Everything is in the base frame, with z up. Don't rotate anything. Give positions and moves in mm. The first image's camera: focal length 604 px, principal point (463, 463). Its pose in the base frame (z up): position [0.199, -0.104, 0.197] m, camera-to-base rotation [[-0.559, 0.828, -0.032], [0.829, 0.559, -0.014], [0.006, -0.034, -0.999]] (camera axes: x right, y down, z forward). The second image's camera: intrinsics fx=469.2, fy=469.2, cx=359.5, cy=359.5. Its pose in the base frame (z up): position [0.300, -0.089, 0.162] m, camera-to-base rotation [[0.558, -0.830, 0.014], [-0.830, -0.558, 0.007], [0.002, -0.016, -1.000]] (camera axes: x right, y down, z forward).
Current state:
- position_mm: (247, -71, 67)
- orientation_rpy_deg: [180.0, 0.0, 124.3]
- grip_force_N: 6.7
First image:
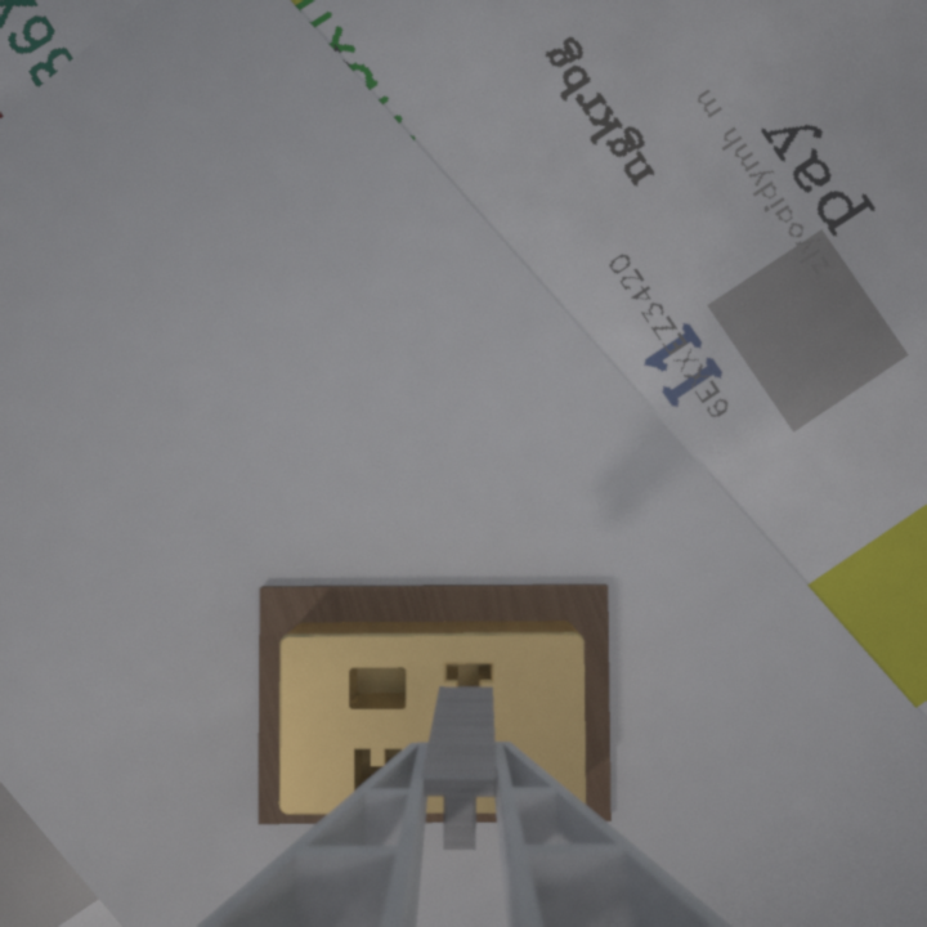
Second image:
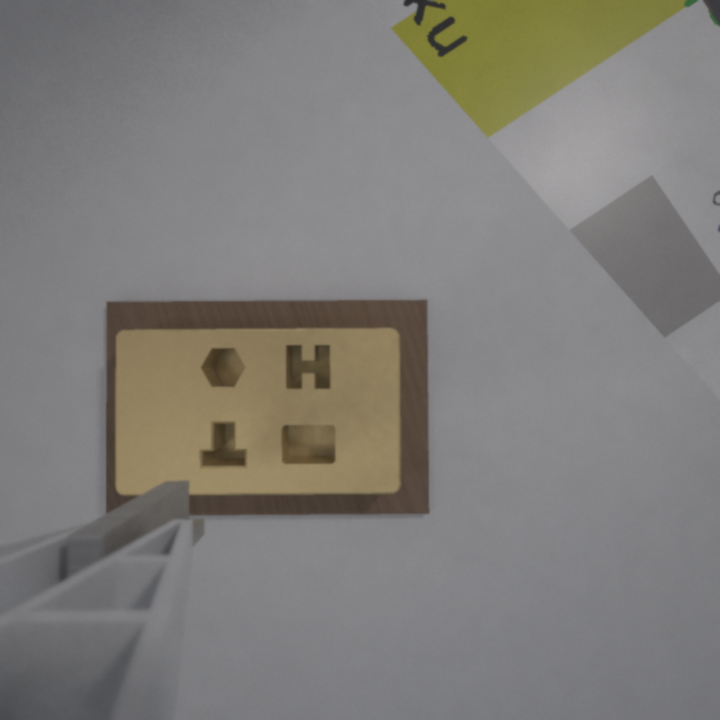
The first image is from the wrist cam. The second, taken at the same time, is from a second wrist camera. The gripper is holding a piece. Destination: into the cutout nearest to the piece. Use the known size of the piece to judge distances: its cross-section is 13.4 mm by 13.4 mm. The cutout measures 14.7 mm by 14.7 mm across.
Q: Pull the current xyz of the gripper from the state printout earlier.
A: (247, -71, 67)
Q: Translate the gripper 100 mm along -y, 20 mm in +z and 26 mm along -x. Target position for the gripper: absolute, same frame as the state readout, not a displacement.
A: (221, -171, 87)
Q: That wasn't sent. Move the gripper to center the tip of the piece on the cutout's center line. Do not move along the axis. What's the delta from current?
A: (6, 6, 0)
